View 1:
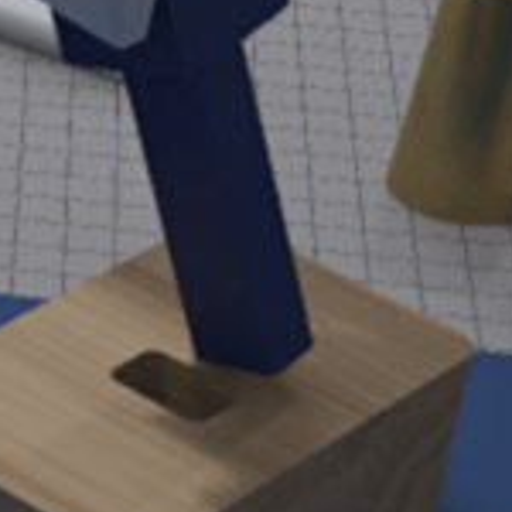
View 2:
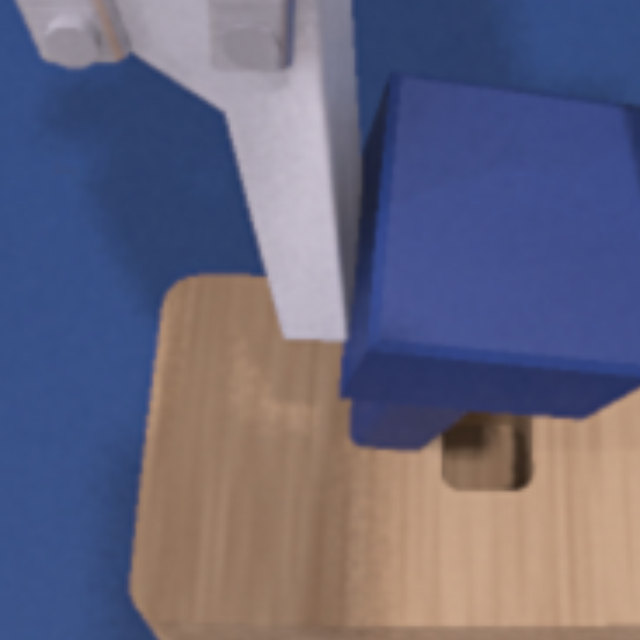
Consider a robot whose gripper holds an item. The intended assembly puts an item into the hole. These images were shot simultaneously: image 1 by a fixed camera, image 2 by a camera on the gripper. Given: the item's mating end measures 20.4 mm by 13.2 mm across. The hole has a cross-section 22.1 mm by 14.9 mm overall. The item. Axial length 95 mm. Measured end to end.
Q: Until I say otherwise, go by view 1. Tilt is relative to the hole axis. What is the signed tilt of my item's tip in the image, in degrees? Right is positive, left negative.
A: 20°
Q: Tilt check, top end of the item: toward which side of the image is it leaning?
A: Left
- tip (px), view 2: (391,388)
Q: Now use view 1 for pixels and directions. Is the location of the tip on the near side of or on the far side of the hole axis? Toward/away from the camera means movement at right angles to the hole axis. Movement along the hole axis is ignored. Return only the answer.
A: far side
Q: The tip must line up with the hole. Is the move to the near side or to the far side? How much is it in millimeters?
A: near side, 10 mm
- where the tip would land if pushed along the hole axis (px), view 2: (393,399)
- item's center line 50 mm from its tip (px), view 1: (196,115)
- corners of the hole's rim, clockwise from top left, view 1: (102,374), (152,346), (247,396), (198,426)
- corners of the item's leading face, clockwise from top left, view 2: (356,324), (435,332), (427,453), (347,446)
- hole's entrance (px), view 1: (174,385)
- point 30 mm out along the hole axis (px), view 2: (490,340)
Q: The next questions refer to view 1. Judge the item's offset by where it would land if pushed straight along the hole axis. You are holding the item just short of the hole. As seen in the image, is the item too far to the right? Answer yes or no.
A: Yes
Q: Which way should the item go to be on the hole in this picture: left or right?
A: left
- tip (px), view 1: (254,350)
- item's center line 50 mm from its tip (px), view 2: (445,321)
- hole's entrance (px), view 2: (487,430)
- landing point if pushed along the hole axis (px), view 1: (250,368)
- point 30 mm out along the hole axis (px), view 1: (198,247)
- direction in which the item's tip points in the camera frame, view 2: [-0.27, 0.24, 0.93]
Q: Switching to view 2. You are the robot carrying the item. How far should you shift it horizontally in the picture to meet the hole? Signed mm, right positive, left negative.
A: +15 mm
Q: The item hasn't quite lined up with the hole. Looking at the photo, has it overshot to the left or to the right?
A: It has overshot to the left.
